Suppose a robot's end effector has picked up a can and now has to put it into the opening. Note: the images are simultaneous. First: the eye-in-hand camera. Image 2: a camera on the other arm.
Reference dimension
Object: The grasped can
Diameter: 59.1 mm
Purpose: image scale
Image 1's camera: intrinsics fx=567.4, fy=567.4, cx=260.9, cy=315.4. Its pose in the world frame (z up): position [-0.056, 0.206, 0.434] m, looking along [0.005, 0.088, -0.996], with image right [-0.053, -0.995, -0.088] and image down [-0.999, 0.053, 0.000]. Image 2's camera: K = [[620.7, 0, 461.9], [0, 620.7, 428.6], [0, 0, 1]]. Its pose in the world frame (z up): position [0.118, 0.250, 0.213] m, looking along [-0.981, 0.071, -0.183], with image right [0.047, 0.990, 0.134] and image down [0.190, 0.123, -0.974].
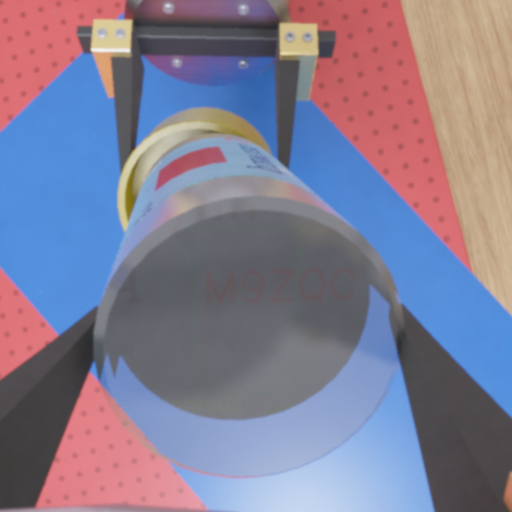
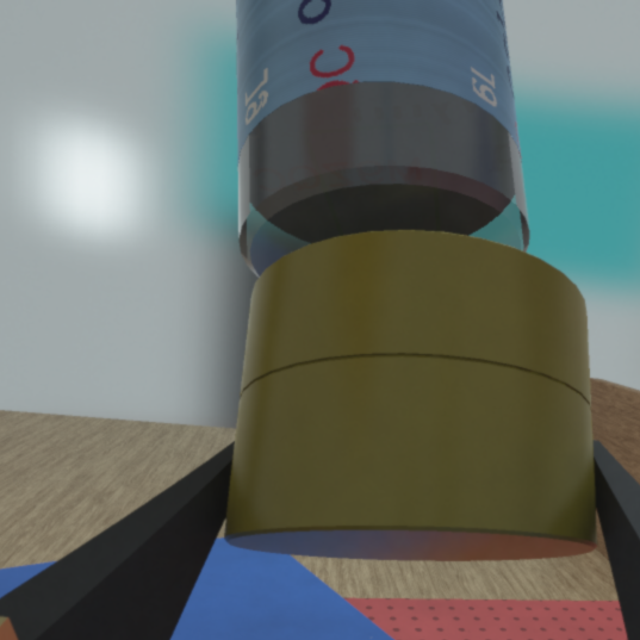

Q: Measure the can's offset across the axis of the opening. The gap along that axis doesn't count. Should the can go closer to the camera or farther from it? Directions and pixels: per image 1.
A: Farther
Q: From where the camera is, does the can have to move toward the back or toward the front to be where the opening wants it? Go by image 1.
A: back
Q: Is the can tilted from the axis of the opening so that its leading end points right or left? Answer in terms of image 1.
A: left
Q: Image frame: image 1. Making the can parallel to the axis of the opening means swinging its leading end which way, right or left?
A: right
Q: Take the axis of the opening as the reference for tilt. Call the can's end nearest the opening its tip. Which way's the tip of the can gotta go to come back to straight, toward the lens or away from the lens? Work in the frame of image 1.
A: Toward
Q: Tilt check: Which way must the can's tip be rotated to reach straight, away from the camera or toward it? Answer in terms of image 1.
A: The tip must be rotated 4.4° toward the camera.
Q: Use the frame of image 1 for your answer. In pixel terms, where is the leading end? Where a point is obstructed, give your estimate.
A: [217, 214]
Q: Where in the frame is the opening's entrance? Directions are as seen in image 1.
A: [200, 207]
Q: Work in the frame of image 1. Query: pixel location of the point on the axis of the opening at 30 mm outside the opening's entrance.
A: [195, 230]
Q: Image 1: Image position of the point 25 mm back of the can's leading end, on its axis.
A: [221, 230]
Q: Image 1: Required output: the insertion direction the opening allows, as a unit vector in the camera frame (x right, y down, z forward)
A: [-0.03, -0.44, 0.90]
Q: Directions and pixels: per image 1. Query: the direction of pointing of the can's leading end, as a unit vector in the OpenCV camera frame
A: [-0.13, -0.39, 0.91]
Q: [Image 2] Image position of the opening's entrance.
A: [421, 322]
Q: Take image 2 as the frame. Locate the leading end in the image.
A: [389, 263]
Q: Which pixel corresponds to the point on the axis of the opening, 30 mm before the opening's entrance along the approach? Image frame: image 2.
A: [425, 195]
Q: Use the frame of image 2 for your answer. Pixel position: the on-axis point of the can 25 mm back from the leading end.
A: [382, 157]
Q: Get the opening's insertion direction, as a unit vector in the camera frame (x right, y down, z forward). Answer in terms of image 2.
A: [-0.01, 0.96, -0.27]
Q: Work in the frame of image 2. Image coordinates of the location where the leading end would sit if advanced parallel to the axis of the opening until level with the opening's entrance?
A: [386, 319]
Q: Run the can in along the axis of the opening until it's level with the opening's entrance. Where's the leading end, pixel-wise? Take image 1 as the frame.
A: [218, 205]
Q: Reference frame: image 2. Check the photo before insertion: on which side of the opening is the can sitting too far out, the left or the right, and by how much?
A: The left, 7 mm
